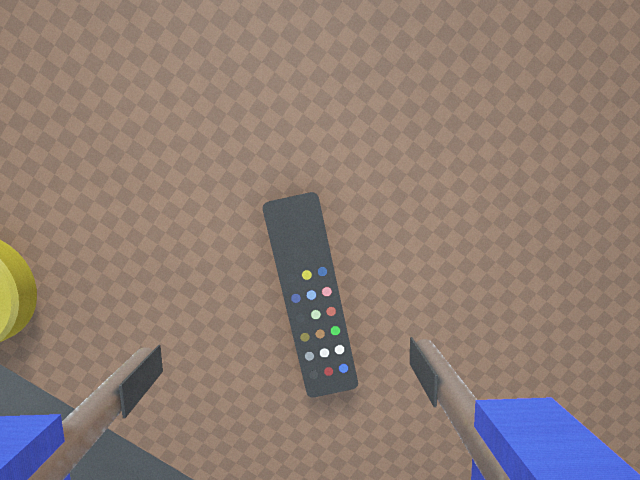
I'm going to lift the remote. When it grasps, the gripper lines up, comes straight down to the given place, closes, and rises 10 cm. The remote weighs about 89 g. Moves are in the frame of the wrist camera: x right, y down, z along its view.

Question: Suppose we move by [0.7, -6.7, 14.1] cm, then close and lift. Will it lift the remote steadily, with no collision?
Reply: Yes.
